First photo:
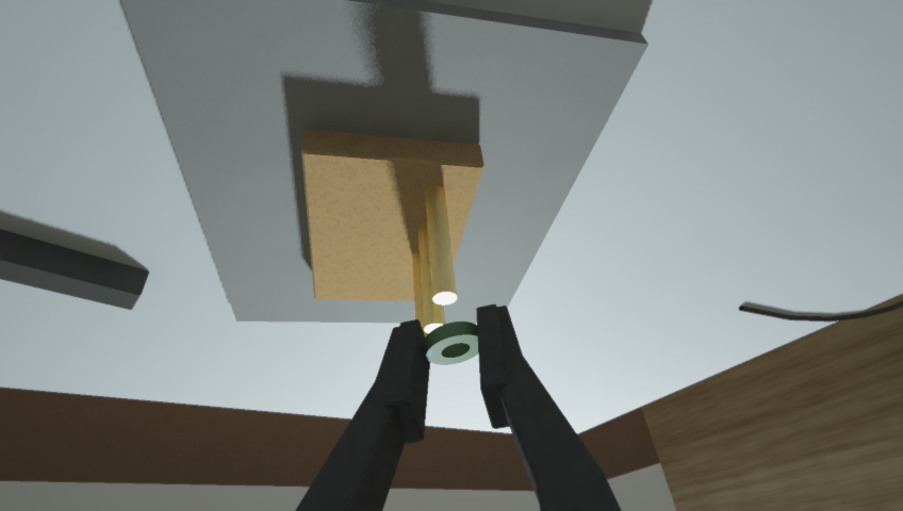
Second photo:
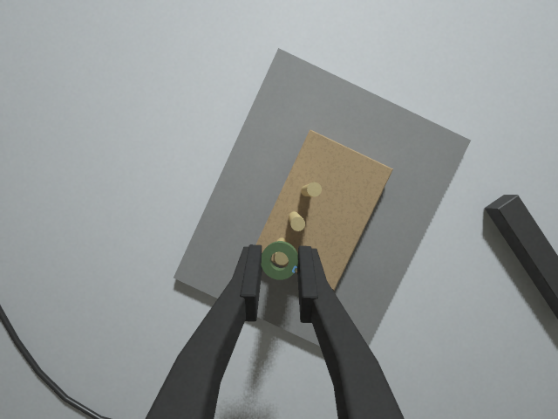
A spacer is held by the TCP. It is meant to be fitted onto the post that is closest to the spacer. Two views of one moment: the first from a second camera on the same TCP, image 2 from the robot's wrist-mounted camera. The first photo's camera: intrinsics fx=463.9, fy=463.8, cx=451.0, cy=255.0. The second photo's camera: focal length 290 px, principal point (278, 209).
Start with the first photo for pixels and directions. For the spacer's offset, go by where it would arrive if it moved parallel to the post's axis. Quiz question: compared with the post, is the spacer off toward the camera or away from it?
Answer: Away from it
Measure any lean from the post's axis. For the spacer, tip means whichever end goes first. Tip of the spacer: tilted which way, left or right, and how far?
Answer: 7° to the left
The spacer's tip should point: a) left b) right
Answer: b
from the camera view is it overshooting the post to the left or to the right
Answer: to the right
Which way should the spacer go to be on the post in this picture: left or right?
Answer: left
